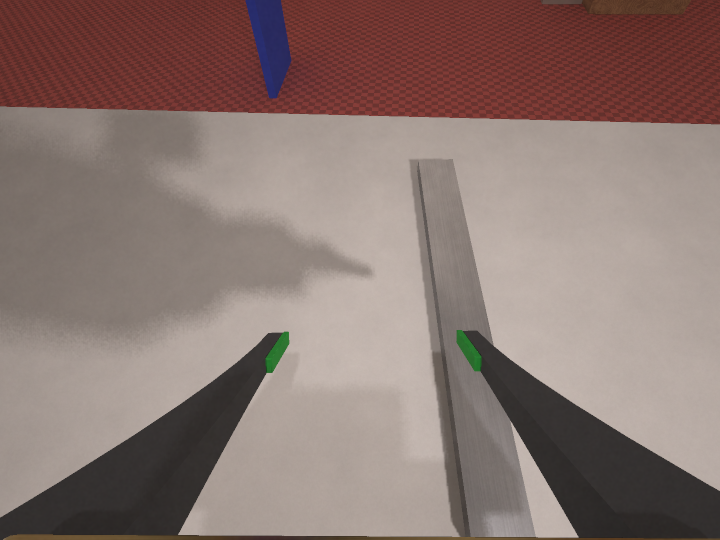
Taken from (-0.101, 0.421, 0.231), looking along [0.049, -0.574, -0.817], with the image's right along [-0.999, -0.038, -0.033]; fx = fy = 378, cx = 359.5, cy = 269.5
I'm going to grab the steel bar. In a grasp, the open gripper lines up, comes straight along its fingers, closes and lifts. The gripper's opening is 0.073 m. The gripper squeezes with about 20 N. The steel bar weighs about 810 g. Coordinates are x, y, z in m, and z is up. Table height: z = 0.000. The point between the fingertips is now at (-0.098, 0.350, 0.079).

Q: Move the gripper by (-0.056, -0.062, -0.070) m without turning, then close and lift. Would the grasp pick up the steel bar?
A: Yes.

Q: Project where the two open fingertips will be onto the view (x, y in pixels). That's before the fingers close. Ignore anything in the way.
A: (403, 299) and (512, 298)

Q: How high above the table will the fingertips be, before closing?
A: 0.008 m

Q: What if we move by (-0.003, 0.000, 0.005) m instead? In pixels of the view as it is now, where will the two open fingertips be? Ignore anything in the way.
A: (294, 332) and (466, 330)

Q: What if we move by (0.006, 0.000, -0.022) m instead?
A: (286, 357) and (436, 355)

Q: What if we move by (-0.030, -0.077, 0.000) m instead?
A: (362, 211) and (495, 208)

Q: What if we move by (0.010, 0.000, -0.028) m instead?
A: (280, 361) and (426, 360)

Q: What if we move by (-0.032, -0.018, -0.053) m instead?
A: (364, 349) and (492, 348)

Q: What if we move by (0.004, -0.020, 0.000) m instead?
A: (287, 298) and (443, 296)

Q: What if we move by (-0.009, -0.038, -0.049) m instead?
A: (328, 313) and (450, 312)

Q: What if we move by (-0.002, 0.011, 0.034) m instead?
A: (274, 325) and (483, 323)
